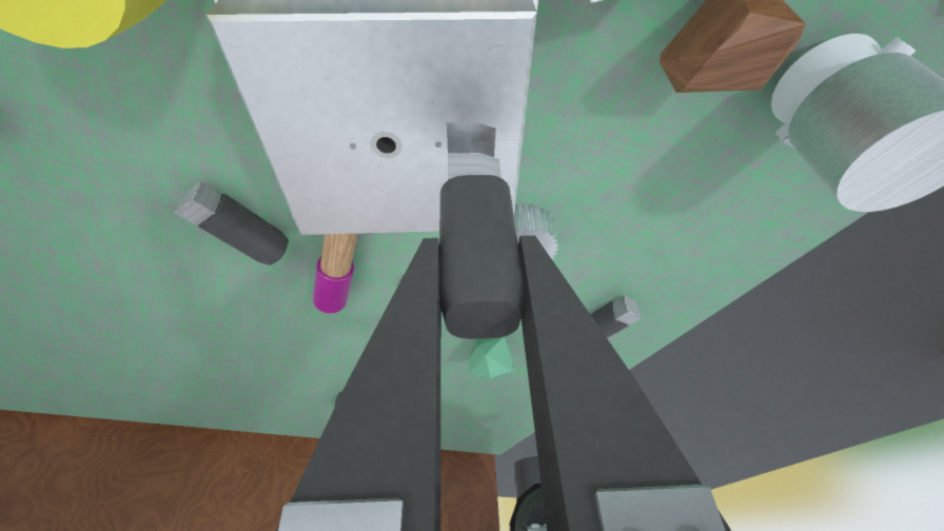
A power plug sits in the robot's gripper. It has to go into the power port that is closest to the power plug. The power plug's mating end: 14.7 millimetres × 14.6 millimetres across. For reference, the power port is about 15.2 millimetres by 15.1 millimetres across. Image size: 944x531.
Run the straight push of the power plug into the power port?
Yes. It's lined up and straight, so push it straight in.
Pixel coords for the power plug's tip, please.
(473, 173)
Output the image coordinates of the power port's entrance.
(471, 143)
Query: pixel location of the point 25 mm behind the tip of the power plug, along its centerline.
(477, 235)
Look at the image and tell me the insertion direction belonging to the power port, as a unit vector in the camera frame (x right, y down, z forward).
[-0.04, -0.77, 0.63]
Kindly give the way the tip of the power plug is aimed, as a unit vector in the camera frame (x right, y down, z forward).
[-0.04, -0.77, 0.63]
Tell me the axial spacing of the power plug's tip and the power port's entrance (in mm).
15
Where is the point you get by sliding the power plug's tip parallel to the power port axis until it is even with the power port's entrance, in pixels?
(471, 143)
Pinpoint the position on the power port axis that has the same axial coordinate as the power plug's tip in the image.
(473, 173)
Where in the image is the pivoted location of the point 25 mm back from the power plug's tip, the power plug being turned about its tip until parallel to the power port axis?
(477, 235)
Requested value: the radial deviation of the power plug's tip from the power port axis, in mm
0
